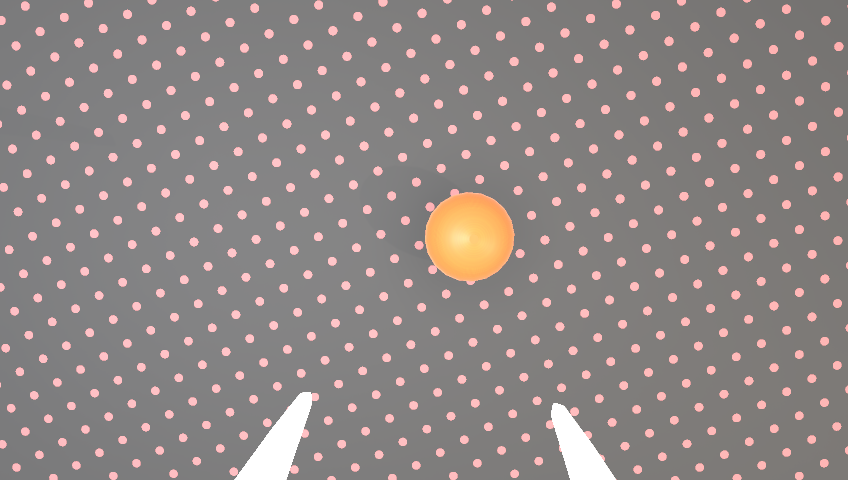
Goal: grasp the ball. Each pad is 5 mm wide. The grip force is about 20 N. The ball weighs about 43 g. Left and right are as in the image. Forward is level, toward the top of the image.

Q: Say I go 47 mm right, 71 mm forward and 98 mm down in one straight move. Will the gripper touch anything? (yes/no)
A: no
